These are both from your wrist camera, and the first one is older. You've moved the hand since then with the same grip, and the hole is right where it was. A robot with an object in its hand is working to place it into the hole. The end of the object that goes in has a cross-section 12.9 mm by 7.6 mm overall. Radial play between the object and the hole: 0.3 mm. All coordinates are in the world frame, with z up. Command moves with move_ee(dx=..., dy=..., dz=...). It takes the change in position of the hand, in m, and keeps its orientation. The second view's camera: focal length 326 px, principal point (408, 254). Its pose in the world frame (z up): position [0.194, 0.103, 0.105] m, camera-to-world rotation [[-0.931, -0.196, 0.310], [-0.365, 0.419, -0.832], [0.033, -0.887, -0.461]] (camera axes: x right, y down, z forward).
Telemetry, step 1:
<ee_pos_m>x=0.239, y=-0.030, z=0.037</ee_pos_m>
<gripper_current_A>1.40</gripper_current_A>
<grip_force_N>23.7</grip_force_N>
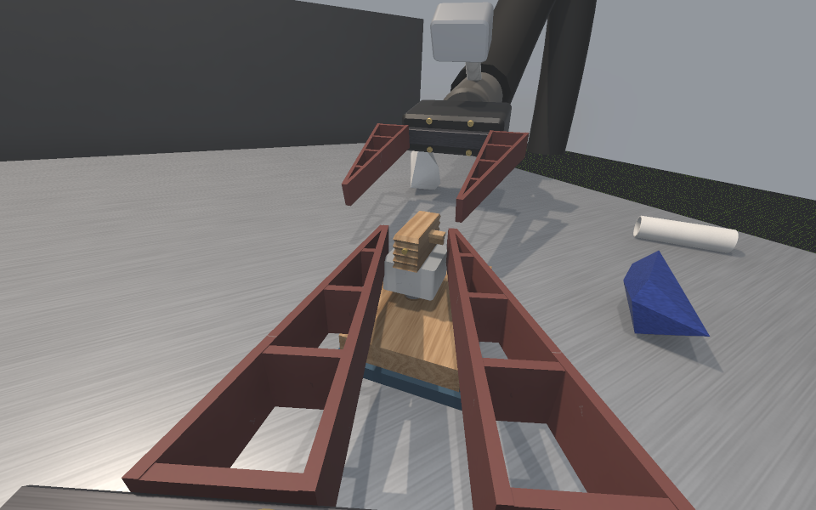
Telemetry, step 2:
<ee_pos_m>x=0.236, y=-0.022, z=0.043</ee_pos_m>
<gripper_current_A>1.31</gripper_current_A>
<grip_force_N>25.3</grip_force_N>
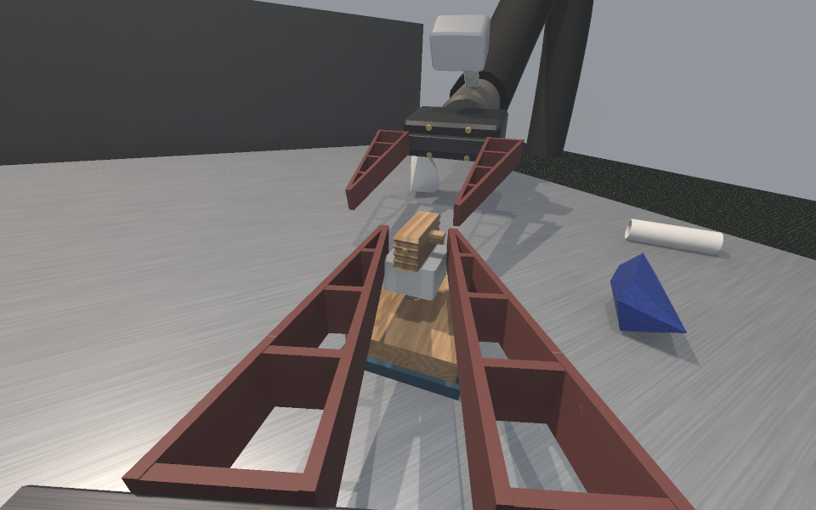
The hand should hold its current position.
move_ee(dx=0.000, dy=0.000, dz=0.000)
